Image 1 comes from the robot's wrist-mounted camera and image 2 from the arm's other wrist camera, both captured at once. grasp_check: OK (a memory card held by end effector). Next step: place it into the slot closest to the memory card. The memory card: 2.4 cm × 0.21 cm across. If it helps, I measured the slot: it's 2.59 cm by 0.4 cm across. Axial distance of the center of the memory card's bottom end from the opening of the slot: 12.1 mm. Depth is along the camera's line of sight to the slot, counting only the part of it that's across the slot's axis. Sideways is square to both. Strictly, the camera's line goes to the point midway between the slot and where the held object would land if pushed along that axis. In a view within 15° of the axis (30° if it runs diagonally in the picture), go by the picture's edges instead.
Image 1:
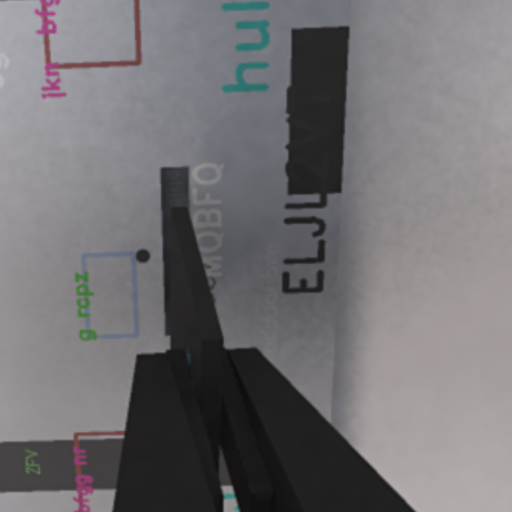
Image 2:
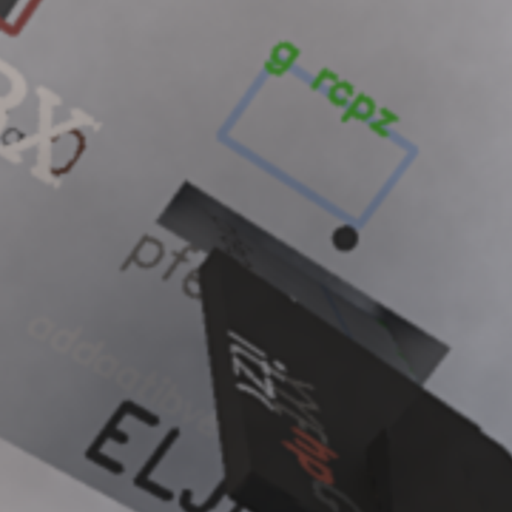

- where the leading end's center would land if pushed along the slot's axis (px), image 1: [175, 255]
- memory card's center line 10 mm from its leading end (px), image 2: [360, 413]
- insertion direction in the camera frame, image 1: [0.01, -0.40, 0.91]
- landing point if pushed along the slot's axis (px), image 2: [308, 284]
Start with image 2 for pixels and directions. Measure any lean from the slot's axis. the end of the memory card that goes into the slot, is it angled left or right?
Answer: right
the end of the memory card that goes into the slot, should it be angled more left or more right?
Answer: left
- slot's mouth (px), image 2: [307, 287]
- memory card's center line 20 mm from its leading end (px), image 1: [196, 375]
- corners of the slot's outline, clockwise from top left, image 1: [160, 167], [189, 166], [192, 335], [165, 336]
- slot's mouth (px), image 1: [176, 254]
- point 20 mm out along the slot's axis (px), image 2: [366, 400]
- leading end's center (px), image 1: [178, 291]
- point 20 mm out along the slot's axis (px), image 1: [182, 317]
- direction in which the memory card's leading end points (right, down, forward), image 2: [-0.08, -0.40, 0.91]
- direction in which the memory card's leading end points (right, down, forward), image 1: [-0.05, -0.46, 0.89]
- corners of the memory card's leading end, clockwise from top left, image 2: [215, 244], [479, 425], [461, 446], [196, 267]
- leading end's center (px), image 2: [341, 348]
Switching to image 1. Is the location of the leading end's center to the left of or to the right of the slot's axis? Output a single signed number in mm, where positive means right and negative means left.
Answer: 0
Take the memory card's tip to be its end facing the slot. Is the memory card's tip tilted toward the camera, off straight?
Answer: Yes.
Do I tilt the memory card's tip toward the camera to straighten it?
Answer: No.
